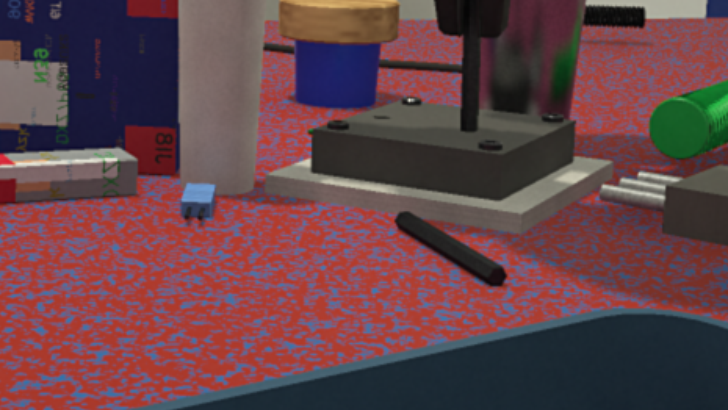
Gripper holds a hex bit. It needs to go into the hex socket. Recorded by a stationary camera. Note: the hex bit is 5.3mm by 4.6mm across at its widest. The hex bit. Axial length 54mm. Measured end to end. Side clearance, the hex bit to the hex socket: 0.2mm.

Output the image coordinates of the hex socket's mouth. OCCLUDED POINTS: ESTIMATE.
[381, 117]
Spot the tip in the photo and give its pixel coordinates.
[469, 131]
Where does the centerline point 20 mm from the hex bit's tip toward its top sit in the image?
[471, 62]
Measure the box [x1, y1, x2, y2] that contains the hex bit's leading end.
[460, 129, 477, 132]
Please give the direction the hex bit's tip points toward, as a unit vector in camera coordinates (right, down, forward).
[-0.01, 0.99, 0.12]
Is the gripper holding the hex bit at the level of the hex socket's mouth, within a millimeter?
Yes
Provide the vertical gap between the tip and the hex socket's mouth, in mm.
0.2 mm
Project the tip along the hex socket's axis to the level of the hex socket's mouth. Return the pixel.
[469, 131]
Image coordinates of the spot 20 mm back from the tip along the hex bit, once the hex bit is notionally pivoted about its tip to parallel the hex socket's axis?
[472, 62]
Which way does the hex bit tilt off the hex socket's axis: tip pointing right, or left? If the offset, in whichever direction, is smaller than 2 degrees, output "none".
none
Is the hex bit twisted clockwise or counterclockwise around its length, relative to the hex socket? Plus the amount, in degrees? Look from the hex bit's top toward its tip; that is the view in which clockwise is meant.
Unclear from this view: probably between 17 degrees clockwise and 23 degrees counterclockwise. I'd look again from closer, or from another side.
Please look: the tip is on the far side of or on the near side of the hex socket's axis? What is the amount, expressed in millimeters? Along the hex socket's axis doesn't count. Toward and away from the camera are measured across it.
Hard to tell from this view: somewhere between 19.0 mm to the near side and 7.0 mm to the near side. A closer look or another angle would help.
